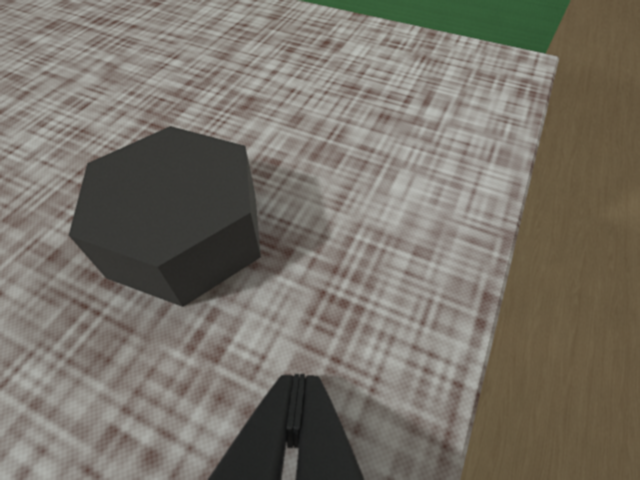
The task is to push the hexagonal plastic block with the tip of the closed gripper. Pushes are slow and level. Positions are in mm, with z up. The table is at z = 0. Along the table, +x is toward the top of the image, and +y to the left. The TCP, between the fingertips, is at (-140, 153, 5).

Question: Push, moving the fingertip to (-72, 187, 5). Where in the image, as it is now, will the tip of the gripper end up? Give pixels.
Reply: (235, 243)

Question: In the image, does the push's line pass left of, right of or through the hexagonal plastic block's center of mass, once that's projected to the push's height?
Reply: Right of it

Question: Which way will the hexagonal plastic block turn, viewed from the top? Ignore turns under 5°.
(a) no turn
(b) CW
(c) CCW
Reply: c
